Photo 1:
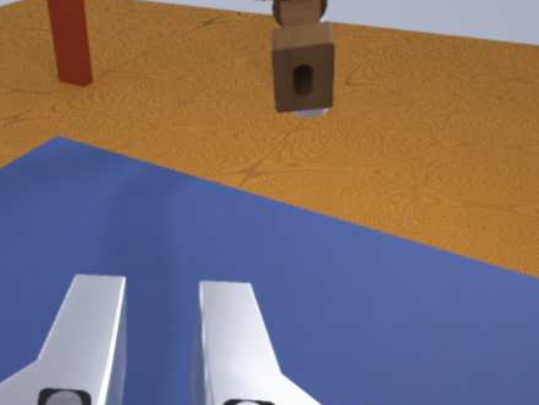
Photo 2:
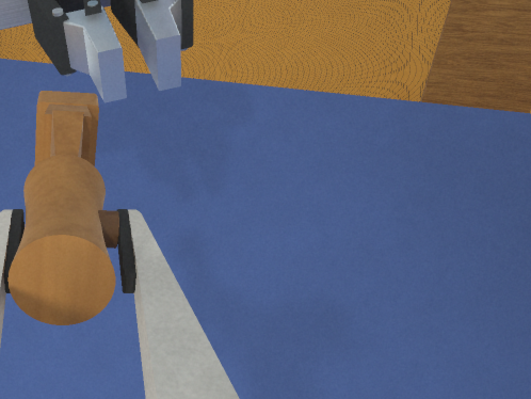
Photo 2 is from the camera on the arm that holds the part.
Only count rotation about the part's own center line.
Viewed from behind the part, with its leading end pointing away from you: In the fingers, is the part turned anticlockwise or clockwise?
Clockwise
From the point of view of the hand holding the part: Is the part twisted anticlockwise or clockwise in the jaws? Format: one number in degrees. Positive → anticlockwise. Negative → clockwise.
-3
